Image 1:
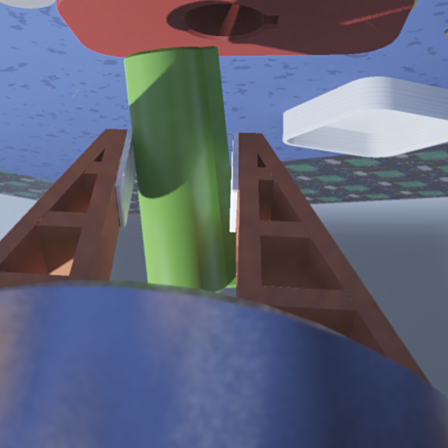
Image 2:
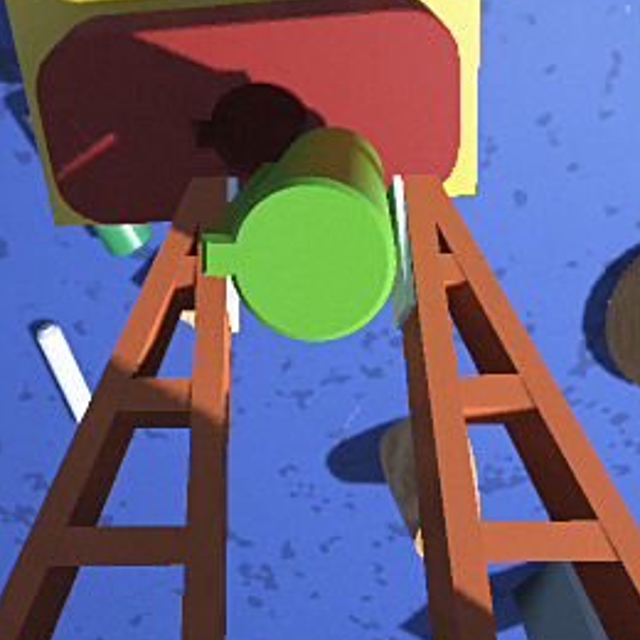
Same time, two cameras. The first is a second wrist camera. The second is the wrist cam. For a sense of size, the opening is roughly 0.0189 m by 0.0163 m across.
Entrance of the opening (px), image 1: [223, 23]
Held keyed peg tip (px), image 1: [163, 52]
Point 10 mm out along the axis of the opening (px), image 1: [222, 70]
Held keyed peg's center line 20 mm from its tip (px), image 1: [174, 154]
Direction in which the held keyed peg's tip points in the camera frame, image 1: [-0.11, -0.99, -0.04]
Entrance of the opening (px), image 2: [258, 131]
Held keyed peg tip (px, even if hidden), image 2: [331, 176]
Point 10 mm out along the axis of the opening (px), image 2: [258, 157]
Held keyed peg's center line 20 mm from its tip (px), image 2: [324, 203]
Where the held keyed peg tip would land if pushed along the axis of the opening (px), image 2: [327, 155]
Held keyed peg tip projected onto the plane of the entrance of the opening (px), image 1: [166, 13]
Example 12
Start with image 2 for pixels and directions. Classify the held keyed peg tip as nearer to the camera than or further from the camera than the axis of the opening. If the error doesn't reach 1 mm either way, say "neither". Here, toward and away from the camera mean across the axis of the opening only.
Further
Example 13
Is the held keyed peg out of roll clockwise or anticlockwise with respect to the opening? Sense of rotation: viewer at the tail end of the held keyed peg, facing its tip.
Clockwise
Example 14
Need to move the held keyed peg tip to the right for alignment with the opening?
No
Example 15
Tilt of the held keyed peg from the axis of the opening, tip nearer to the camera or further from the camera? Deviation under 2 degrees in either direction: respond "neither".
Further
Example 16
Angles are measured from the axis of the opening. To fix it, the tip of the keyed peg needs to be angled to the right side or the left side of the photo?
It needs to be angled to the left side.
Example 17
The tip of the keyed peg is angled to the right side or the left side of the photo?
It is angled to the right side.
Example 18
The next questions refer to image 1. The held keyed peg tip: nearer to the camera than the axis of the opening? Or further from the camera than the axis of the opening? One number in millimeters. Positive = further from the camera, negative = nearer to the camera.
-3.7
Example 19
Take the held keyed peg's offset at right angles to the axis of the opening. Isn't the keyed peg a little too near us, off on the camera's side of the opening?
Yes
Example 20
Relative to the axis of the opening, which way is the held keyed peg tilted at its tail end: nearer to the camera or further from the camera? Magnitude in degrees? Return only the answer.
16 degrees further
